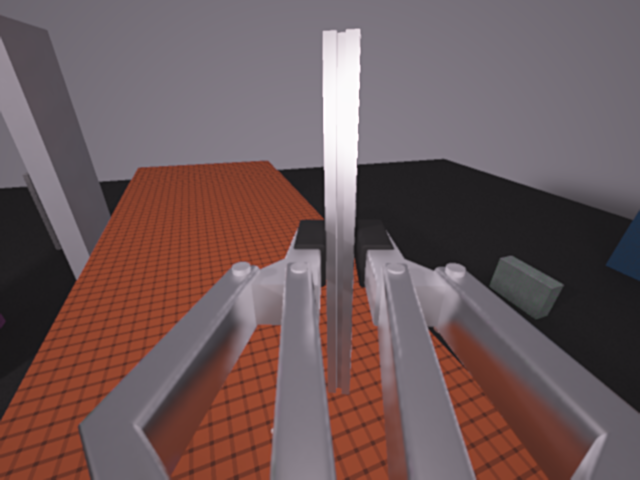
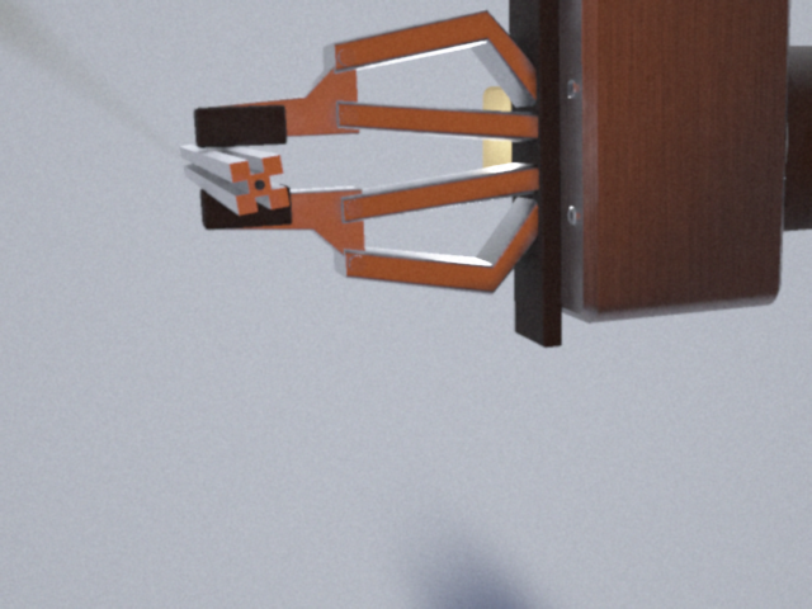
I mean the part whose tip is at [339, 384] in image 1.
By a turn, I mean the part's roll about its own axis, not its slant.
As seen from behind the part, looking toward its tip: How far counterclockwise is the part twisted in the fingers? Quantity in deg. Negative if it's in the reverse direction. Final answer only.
-7
